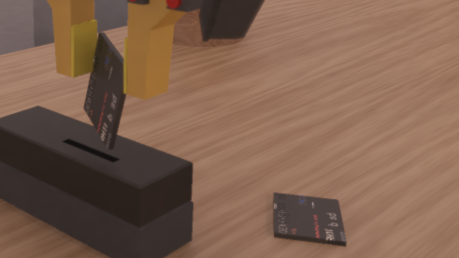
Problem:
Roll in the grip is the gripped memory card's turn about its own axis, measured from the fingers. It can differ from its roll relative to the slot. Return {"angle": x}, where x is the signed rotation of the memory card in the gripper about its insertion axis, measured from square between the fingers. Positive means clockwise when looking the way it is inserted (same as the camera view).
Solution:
{"angle": 24}
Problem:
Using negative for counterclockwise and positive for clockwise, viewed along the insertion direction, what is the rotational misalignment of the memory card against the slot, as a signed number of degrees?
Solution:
+23°
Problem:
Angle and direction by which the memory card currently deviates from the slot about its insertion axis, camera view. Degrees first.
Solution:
23° clockwise
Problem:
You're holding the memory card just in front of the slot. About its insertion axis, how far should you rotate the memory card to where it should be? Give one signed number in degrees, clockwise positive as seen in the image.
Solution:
-23°
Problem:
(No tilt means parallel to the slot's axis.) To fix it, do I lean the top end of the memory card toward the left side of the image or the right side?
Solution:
Left side
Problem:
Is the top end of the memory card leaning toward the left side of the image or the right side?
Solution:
Right side
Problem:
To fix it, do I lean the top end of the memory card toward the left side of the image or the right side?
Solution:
Left side
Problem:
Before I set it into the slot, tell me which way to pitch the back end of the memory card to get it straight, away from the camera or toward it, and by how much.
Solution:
Away from the camera by 14°
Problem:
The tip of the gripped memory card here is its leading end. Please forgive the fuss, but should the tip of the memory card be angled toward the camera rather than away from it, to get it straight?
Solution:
Yes
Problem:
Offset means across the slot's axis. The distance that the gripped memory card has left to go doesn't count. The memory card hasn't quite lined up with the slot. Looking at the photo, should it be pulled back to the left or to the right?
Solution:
It should be pulled back to the left.
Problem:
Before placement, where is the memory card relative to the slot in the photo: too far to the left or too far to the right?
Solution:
It's too far to the right.
